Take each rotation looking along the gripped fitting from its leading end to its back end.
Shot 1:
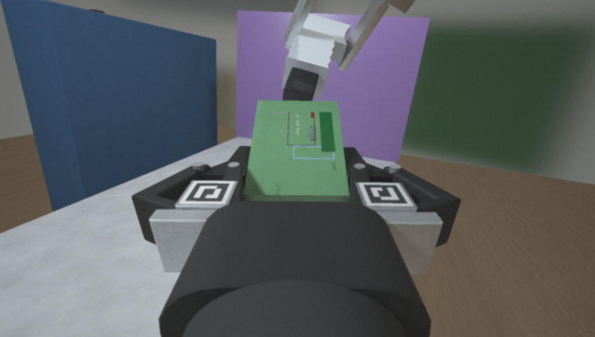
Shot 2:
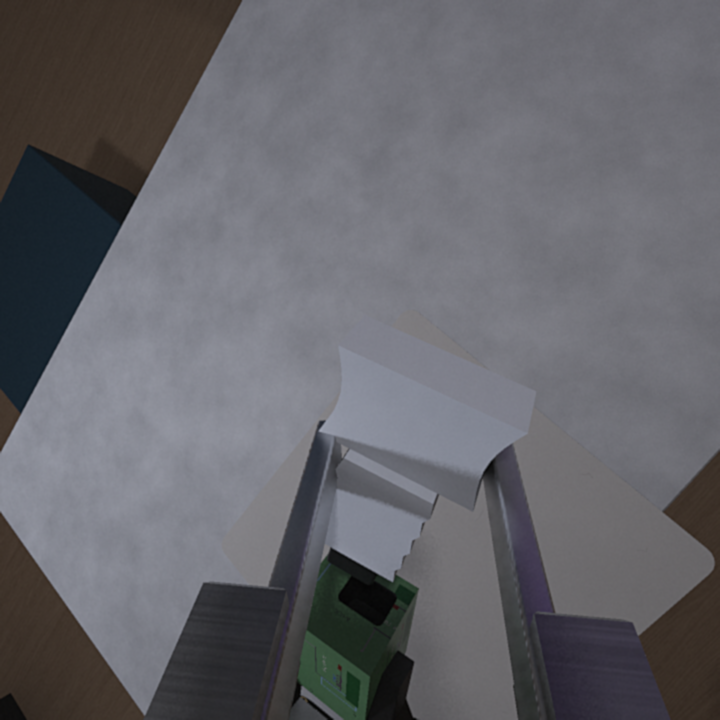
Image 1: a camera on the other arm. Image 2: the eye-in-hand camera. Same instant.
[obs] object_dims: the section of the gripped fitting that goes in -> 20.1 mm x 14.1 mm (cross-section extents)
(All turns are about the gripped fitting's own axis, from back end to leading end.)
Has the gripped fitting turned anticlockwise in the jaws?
yes
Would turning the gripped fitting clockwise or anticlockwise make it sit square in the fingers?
clockwise
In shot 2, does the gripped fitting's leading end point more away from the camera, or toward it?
away
